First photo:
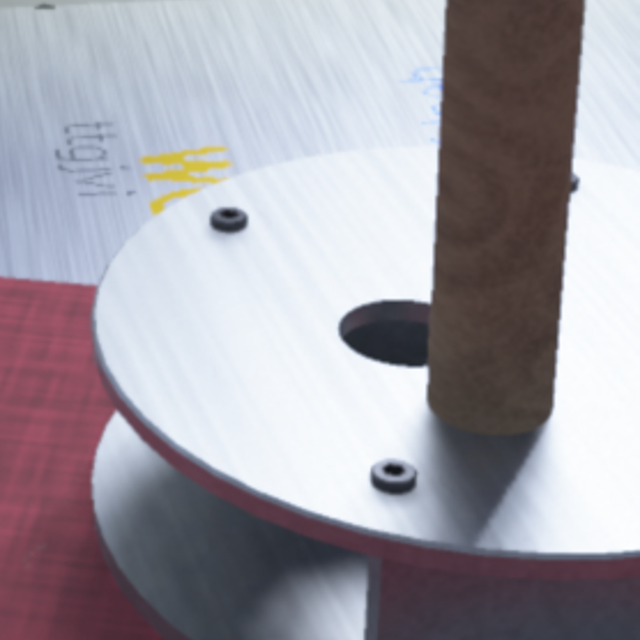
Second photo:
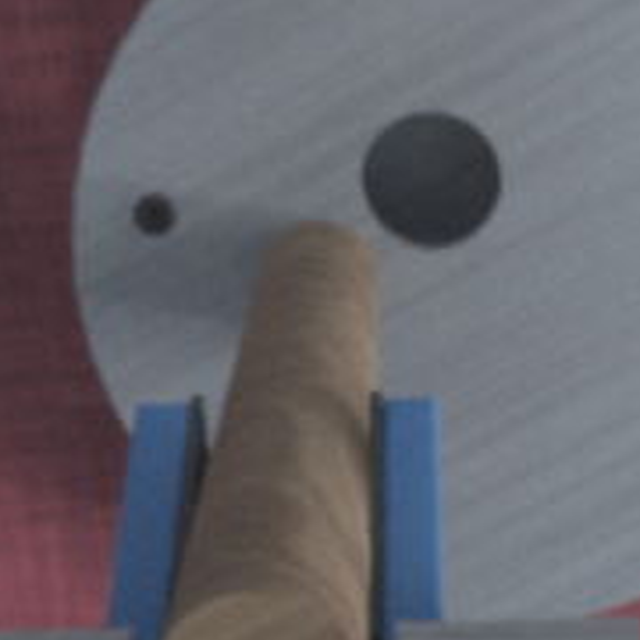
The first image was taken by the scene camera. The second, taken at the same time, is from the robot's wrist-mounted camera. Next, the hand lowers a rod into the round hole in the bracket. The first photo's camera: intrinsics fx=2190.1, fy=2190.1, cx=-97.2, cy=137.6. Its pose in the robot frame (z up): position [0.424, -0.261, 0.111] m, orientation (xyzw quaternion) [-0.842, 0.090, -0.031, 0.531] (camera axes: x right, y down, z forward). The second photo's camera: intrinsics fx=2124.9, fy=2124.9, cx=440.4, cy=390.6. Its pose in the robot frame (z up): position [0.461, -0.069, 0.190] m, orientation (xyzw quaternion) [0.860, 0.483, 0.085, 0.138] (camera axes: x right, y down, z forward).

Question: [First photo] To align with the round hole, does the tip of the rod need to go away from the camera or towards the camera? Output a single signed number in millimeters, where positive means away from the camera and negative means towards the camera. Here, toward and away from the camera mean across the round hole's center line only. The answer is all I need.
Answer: 11
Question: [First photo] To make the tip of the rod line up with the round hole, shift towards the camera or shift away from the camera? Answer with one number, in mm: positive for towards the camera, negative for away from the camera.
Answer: -11
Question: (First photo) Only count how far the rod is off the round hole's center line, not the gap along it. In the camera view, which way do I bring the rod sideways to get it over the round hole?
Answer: To the left
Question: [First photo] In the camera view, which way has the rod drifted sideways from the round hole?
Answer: To the right
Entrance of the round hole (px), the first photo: [406, 332]
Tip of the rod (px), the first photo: [489, 401]
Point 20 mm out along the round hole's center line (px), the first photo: [418, 145]
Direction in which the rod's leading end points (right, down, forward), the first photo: [0.06, 0.90, 0.42]
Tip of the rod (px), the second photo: [318, 279]
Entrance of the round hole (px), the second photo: [431, 181]
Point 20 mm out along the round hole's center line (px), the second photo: [433, 236]
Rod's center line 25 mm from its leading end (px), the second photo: [307, 357]
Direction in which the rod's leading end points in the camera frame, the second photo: [-0.02, -0.30, 0.95]
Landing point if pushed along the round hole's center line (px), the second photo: [318, 278]
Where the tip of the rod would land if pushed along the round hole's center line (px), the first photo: [489, 403]
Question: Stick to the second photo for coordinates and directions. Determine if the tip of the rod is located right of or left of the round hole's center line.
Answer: Left
